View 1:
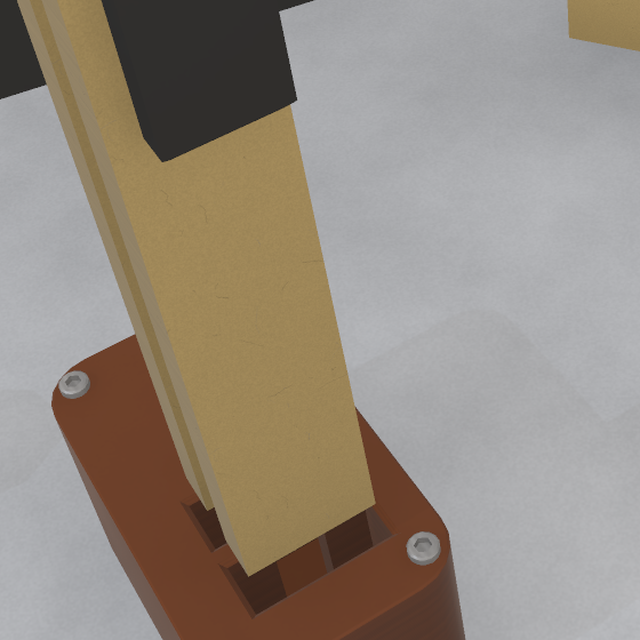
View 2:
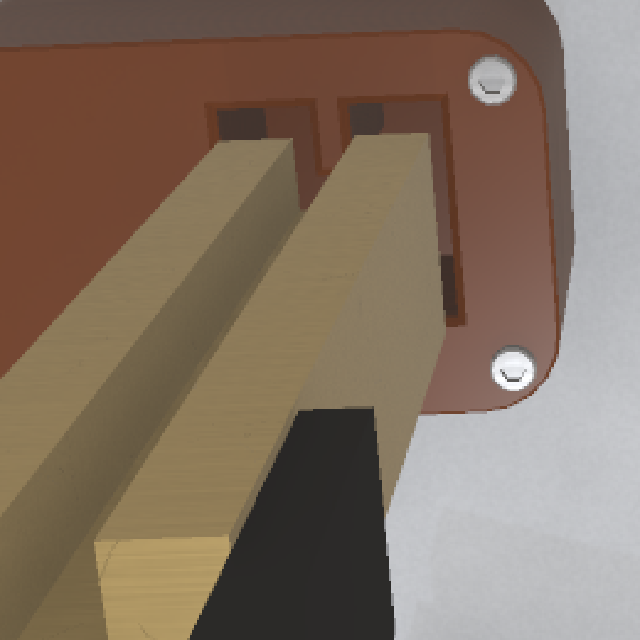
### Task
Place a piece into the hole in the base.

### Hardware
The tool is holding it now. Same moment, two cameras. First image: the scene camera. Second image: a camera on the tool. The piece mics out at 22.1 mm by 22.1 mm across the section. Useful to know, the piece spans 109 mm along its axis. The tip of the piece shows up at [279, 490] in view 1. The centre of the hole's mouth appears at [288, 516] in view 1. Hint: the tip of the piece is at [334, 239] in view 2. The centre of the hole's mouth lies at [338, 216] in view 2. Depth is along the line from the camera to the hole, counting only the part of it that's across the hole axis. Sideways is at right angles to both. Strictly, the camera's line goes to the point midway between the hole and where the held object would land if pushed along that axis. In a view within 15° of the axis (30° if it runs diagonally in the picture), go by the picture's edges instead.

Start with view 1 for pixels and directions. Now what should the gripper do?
It's lined up and straight, so guide it straight in.
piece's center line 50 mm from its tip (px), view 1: [216, 270]
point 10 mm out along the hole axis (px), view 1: [277, 479]
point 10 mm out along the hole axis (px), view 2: [324, 240]
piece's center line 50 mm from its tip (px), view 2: [248, 390]
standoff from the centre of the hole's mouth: 8.3 mm
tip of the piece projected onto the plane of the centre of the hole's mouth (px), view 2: [345, 219]
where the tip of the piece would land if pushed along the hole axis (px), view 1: [288, 521]
